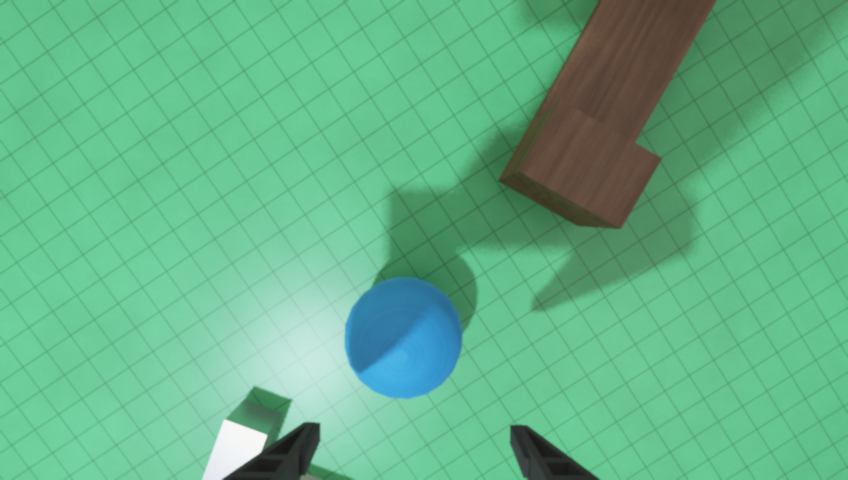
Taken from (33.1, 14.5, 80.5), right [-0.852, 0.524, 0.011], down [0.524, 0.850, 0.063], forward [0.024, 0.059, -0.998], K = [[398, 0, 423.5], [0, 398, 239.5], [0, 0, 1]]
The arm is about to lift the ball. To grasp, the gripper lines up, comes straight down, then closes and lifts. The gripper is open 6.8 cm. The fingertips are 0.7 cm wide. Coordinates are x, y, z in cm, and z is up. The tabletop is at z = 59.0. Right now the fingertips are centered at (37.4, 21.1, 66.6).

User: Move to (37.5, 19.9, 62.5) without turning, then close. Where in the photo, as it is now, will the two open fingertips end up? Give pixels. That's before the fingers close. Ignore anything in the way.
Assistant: (326, 362) and (473, 364)

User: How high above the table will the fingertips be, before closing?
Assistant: 3.5 cm

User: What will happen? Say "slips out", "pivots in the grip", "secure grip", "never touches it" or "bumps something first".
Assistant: secure grip
